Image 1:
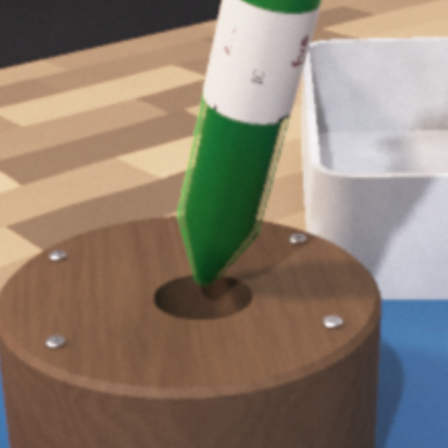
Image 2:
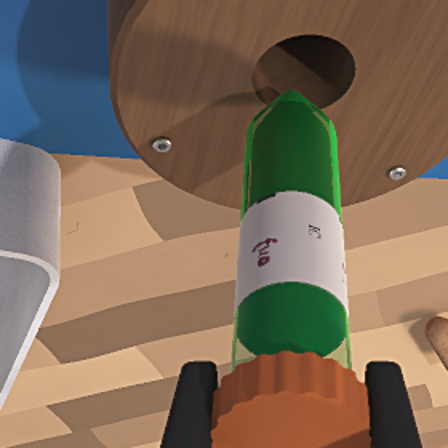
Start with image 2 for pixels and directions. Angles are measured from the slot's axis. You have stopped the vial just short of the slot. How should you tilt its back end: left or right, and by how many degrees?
Right, 5°
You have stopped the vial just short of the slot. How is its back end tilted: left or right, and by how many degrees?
Left, 5°
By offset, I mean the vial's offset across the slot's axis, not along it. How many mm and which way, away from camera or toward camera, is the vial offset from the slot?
5 mm away from the camera.
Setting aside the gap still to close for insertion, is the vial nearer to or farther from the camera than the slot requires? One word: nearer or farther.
farther
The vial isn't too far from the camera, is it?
Yes, it is.
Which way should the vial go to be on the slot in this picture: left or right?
right
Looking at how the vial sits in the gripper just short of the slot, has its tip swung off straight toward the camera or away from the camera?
Its tip has swung 16° away from the camera.
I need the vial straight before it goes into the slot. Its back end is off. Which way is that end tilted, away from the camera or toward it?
Toward the camera.
